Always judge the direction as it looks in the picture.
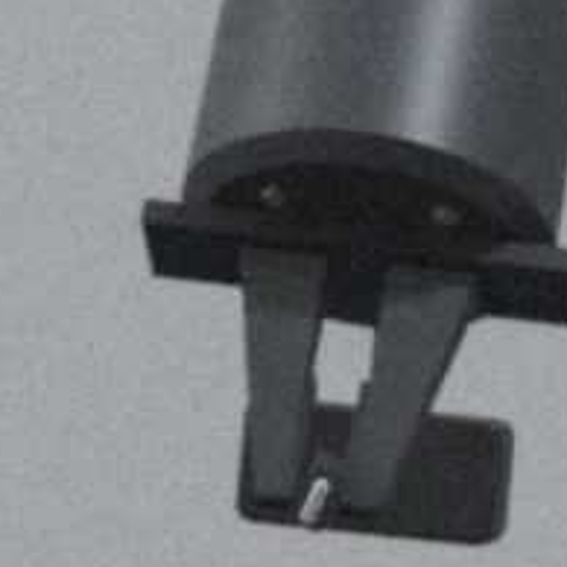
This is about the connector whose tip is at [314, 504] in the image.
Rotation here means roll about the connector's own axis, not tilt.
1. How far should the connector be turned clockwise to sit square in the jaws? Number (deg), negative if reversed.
-18
